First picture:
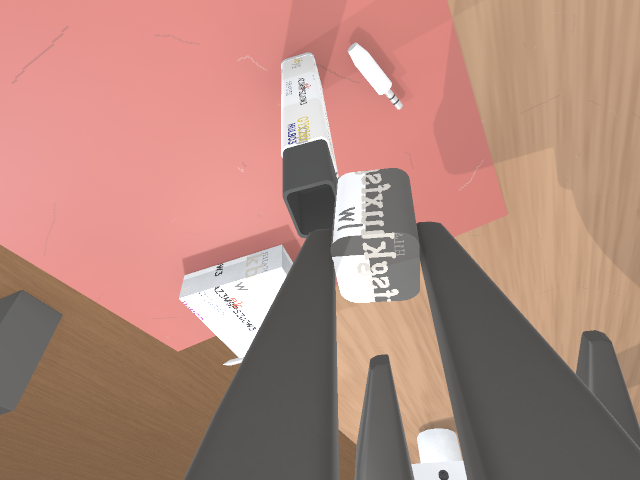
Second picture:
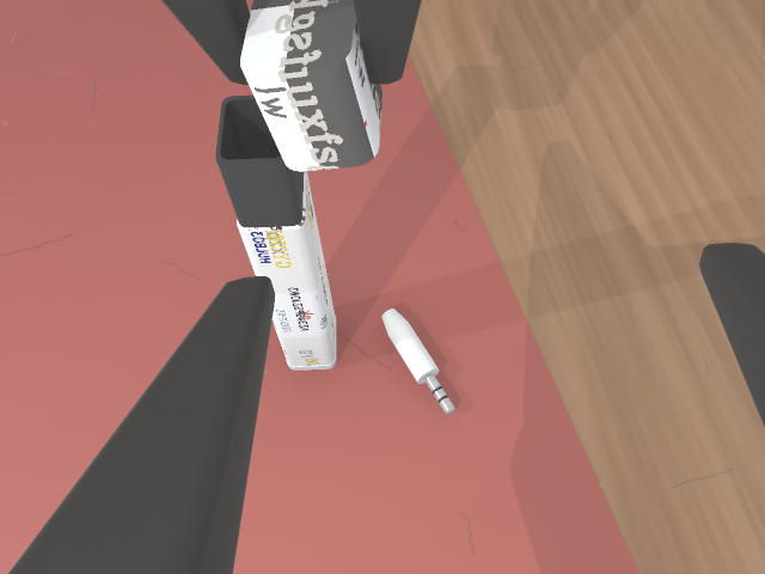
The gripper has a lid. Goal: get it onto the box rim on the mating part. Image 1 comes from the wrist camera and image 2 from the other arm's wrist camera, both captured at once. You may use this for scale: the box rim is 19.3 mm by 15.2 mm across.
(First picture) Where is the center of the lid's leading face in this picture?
(374, 204)

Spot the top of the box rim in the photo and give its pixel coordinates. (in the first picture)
(315, 211)

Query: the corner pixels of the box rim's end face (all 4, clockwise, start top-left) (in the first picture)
(280, 191), (332, 178), (347, 228), (300, 239)

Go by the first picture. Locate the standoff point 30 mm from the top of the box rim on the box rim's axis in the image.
(323, 289)

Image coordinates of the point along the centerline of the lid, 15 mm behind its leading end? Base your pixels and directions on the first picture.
(376, 240)

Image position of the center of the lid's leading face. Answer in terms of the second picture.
(333, 125)

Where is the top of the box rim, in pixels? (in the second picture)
(253, 127)

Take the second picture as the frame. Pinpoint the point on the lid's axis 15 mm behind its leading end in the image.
(315, 70)

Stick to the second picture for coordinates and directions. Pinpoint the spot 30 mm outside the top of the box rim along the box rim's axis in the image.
(221, 10)

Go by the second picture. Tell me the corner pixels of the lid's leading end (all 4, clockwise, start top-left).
(294, 88), (383, 78), (378, 165), (281, 174)

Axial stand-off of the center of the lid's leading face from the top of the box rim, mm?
1.7 mm

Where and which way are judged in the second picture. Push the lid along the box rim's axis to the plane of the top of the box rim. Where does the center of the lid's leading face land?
(334, 130)

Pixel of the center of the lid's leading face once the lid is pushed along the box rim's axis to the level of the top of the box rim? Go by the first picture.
(373, 201)

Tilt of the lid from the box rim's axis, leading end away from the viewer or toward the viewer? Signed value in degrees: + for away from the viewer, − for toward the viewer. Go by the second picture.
-3

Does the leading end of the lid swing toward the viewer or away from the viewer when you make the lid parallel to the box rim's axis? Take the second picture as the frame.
Away

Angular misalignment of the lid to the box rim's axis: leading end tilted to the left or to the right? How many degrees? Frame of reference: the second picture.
8 deg right

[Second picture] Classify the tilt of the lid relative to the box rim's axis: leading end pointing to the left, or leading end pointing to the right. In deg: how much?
8 deg right

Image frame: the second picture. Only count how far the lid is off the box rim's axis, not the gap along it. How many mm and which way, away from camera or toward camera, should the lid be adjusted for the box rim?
4.9 mm away from the camera.

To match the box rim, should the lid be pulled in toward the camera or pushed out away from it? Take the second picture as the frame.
Pushed out

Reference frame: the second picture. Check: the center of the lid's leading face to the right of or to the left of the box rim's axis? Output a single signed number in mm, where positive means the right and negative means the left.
+16.7

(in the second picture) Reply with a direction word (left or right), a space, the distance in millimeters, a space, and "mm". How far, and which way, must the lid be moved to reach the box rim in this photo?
left 16.7 mm

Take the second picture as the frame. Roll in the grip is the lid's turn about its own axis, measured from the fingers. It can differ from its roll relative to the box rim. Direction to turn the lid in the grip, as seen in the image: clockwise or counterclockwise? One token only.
clockwise

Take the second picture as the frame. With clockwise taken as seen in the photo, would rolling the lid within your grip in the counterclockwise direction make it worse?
Yes

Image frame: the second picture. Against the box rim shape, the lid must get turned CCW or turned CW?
CCW

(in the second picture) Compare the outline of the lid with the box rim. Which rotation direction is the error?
Clockwise
